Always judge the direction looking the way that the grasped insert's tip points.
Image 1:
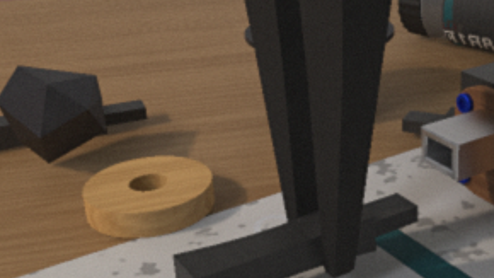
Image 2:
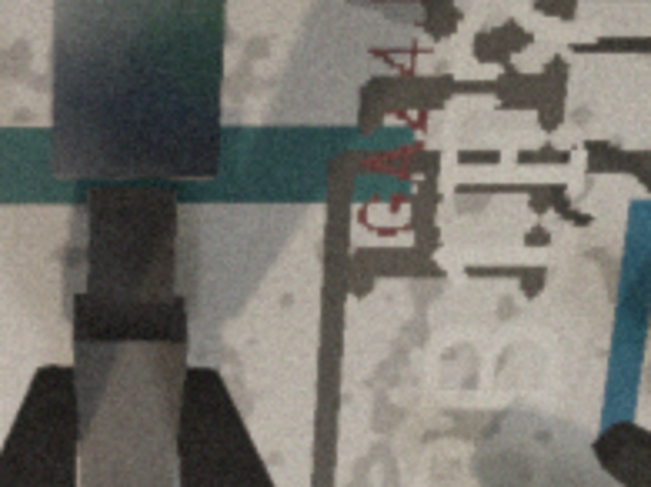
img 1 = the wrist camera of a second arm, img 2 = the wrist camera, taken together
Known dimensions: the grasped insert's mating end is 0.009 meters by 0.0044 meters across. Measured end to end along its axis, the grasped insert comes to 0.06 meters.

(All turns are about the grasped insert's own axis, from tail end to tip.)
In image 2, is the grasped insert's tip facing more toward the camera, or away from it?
toward
